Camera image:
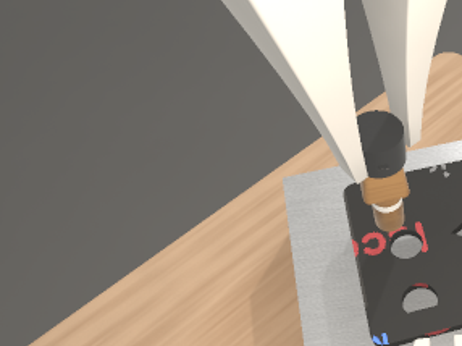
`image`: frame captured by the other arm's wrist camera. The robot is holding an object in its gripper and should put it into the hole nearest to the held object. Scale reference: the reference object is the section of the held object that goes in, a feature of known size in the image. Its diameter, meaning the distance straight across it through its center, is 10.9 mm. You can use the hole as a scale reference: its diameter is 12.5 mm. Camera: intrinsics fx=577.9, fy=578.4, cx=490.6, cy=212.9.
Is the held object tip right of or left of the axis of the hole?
Left
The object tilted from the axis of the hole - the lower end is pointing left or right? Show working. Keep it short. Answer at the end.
Lower end at x=390, y=219
30 mm back along its center line: x=382, y=171
If it were straight, that would be at x=379, y=172
The difference has a component of 3.1 px right
At about 3.08 px/mm, that's 3.1 / 3.08 = 1.0 mm
Its tail end leans asin(1.0 / 30) = 2° that way, so its lower end points left
So: Left
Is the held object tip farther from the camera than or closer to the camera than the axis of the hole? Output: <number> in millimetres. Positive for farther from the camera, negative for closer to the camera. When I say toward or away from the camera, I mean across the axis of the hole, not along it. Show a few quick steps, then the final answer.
Lower end at x=390, y=219, hole at x=405, y=243
Gap along the axis ≈ 8.8 mm
Pushed straight in, it lands at x=392, y=231
Its miss has a component of 14.6 px farther from the camera
Scale that way ≈ 2.26 px/mm
Offset = 14.6 / 2.26 = 6.5 mm
So: +6.5
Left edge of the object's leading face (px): x=376, y=222
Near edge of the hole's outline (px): x=408, y=257
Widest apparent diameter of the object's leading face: 28 px
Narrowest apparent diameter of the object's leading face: 23 px
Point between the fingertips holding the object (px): x=382, y=156
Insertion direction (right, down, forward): [-0.03, 0.52, 0.85]
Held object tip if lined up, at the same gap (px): x=403, y=232
